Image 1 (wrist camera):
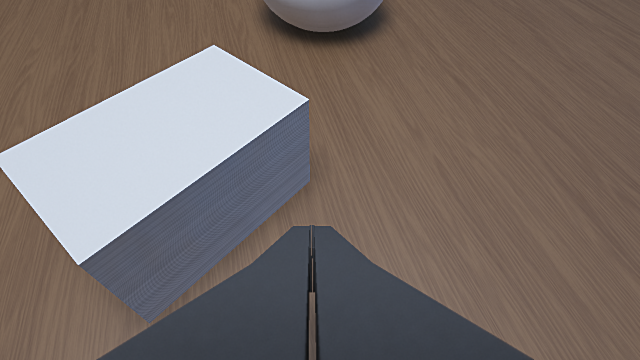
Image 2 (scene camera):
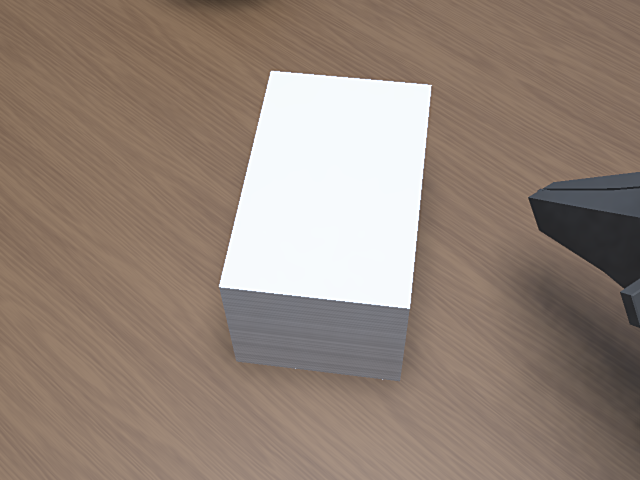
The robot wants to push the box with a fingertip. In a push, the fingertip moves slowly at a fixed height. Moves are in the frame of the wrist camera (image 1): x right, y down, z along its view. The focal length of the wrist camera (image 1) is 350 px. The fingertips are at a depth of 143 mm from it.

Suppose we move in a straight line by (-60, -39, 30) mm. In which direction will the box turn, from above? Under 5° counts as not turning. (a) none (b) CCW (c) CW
a

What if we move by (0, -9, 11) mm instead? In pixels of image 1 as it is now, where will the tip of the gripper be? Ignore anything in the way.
(312, 219)

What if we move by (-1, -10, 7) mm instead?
(310, 217)
